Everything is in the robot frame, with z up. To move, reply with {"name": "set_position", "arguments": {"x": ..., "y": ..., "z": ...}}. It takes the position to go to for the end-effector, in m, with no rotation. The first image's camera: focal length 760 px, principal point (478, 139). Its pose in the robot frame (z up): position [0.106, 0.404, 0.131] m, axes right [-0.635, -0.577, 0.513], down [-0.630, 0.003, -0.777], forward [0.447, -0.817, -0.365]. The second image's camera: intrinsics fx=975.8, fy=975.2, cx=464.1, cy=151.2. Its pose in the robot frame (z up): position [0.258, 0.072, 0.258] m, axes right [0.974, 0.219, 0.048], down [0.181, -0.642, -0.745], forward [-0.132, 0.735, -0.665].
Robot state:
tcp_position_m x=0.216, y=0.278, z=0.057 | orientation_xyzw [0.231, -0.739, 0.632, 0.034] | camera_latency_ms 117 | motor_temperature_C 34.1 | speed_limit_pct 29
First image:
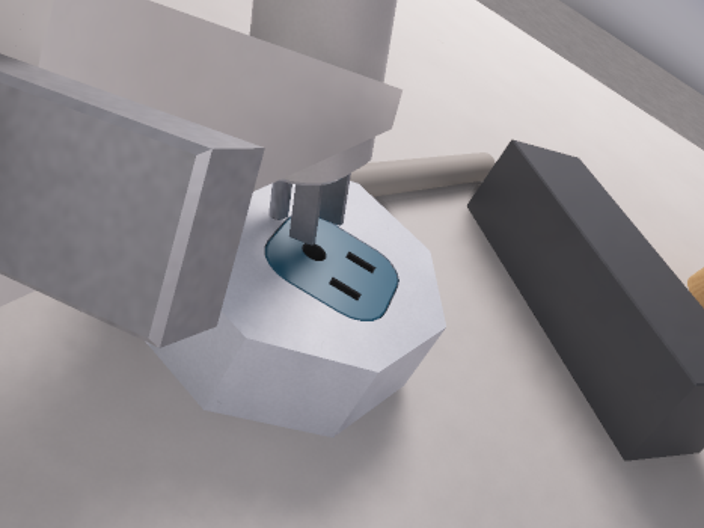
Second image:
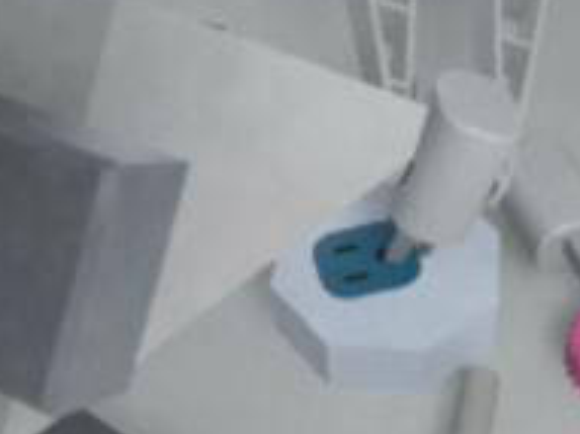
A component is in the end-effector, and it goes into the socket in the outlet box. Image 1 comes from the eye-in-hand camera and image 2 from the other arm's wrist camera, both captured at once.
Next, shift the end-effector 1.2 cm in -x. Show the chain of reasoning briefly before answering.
Now at x=0.216, y=0.278, z=0.057
Move by x=-0.012, y=0.000, z=0.000
x: 0.216 - 0.012 = 0.204
y: 0.278 + 0.000 = 0.278
z: 0.057 + 0.000 = 0.057
Answer: {"name": "set_position", "arguments": {"x": 0.204, "y": 0.278, "z": 0.057}}

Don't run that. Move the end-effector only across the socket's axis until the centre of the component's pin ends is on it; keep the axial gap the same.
{"name": "set_position", "arguments": {"x": 0.204, "y": 0.273, "z": 0.057}}
